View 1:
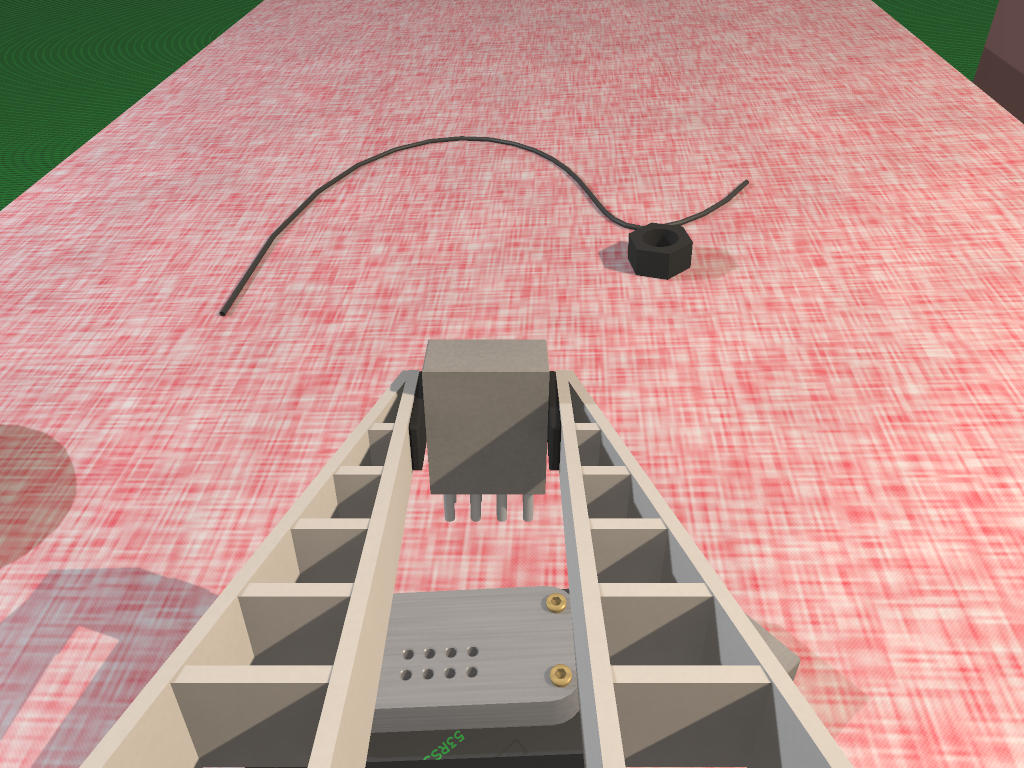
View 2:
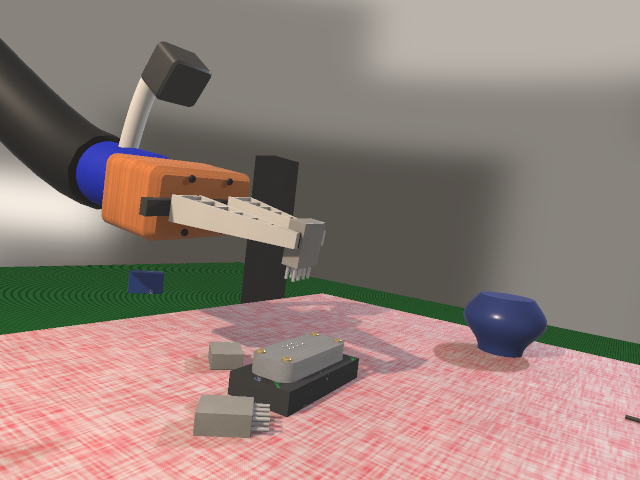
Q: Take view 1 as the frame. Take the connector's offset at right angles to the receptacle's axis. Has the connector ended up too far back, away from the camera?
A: Yes
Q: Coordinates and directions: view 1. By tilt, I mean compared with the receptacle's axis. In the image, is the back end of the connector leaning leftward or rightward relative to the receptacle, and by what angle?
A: Rightward, 6°
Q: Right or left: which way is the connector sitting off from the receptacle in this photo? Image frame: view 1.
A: right
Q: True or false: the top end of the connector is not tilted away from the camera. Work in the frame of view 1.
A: False
